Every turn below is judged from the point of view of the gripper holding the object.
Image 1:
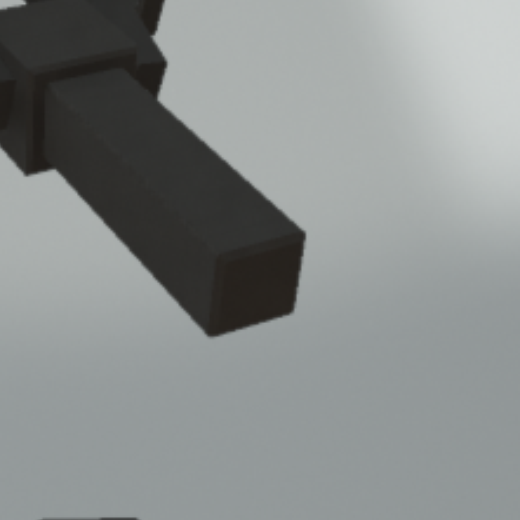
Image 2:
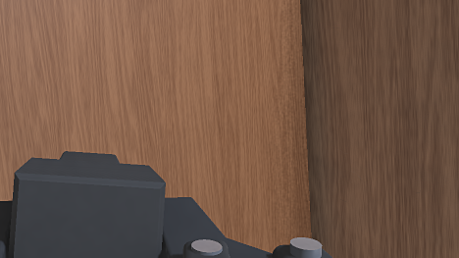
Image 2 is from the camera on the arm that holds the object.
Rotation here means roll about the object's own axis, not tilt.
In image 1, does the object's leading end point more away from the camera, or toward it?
Toward

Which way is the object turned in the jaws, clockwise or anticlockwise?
Clockwise
